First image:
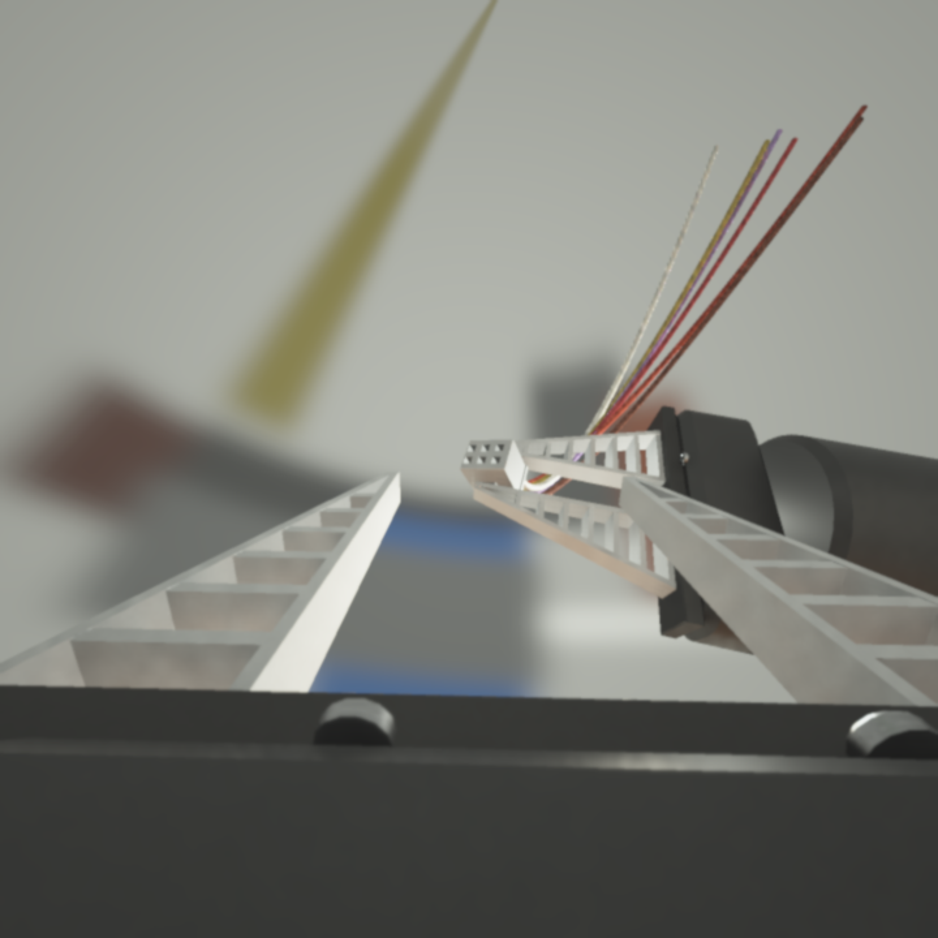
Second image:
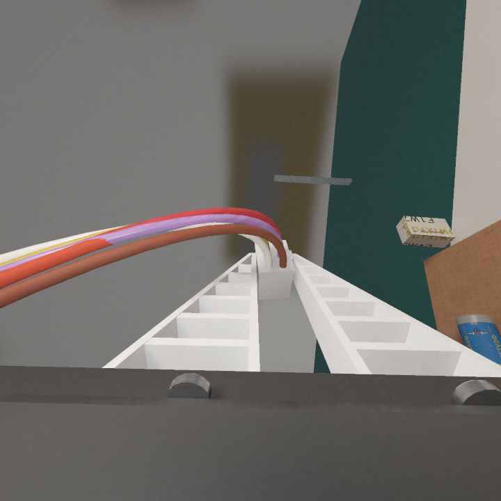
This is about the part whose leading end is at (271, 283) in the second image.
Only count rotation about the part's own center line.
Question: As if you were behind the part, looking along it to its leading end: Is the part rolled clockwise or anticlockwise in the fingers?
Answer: anticlockwise

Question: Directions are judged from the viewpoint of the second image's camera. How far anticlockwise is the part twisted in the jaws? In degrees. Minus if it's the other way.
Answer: 4.9

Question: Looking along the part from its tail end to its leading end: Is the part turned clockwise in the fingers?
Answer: no

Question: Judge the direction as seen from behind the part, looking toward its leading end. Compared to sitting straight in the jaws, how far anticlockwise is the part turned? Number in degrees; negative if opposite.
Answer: 4.9
